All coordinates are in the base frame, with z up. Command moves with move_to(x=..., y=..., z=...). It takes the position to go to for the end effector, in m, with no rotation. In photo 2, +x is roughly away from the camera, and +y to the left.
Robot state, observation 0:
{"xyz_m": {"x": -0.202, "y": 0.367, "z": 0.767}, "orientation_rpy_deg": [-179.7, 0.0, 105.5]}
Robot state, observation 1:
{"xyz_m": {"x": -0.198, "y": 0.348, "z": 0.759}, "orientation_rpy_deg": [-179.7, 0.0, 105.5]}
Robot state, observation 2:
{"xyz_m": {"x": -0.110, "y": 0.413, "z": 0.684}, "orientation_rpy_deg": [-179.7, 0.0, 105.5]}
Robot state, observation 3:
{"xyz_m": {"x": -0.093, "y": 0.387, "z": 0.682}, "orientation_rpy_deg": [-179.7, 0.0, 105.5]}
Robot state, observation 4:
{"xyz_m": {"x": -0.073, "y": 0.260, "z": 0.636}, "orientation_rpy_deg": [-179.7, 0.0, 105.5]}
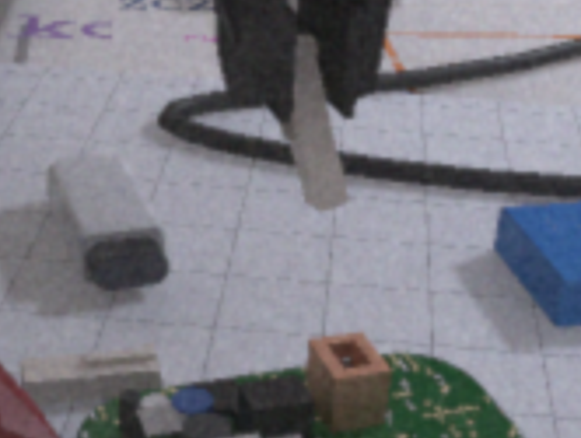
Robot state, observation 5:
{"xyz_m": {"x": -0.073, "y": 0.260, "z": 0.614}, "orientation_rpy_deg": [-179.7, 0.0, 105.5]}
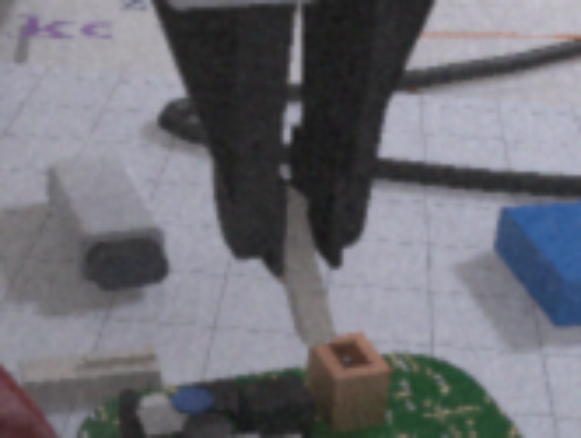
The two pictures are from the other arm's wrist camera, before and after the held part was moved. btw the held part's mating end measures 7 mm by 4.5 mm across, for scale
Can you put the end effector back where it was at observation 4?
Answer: move_to(x=-0.073, y=0.260, z=0.636)
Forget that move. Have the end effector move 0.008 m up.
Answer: move_to(x=-0.073, y=0.260, z=0.622)
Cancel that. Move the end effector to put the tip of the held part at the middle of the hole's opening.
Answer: move_to(x=-0.072, y=0.255, z=0.611)
